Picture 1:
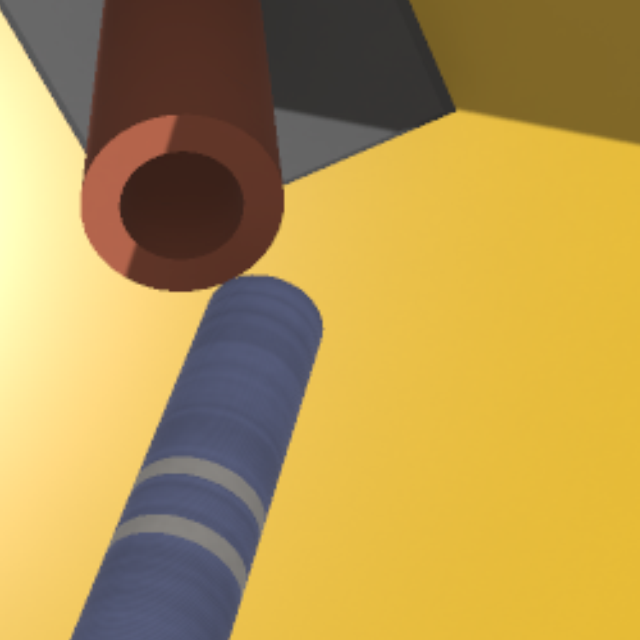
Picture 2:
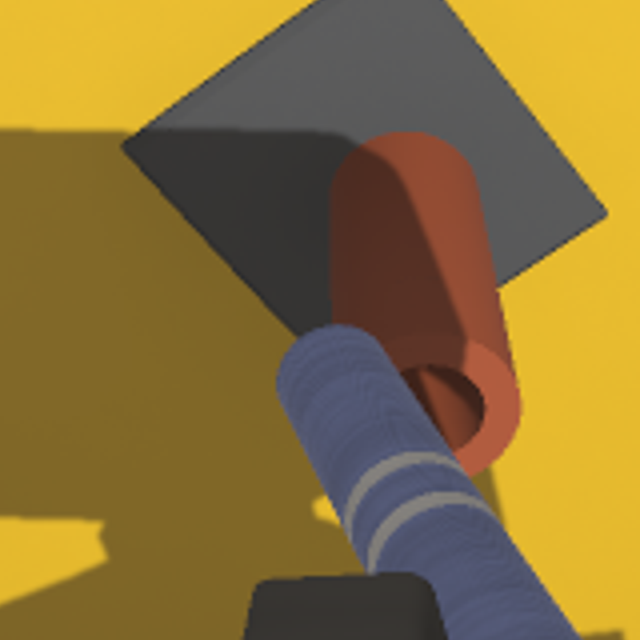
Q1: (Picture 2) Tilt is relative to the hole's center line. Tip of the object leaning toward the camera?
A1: No

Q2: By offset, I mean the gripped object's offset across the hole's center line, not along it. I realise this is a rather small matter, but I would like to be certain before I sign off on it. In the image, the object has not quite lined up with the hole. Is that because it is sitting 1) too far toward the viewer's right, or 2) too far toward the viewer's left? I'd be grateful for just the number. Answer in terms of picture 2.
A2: 2

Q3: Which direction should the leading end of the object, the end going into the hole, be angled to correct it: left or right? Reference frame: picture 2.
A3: right

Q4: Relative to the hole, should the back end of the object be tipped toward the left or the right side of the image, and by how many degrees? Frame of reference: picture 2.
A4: Toward the left side, 14 degrees

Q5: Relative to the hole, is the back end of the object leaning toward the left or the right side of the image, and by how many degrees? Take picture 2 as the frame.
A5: Toward the right side, 14 degrees

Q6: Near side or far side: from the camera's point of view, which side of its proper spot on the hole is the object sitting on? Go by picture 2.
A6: Near side
